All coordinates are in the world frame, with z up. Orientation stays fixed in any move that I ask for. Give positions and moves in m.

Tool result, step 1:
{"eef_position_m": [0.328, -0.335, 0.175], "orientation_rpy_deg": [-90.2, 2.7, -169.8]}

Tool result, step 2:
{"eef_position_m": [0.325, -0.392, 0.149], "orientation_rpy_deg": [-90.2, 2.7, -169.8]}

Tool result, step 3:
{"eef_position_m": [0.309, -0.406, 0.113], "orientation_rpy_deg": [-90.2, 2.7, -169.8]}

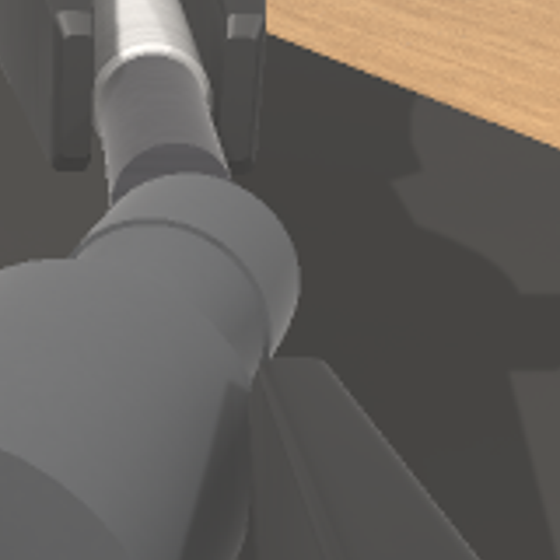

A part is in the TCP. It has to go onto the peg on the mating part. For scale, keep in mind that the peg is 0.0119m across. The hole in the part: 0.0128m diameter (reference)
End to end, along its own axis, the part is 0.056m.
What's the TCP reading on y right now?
-0.406 m
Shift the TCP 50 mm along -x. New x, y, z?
[0.259, -0.406, 0.113]
